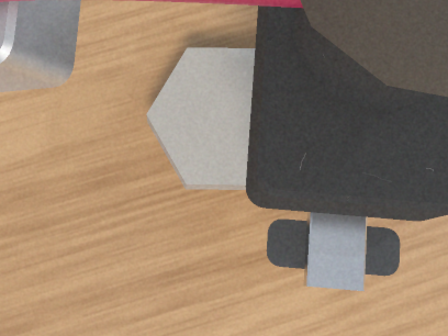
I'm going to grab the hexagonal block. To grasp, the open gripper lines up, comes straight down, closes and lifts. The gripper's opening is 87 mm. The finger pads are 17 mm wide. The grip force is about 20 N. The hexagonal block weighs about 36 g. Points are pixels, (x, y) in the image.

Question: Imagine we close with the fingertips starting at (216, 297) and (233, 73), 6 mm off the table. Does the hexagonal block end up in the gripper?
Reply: No.
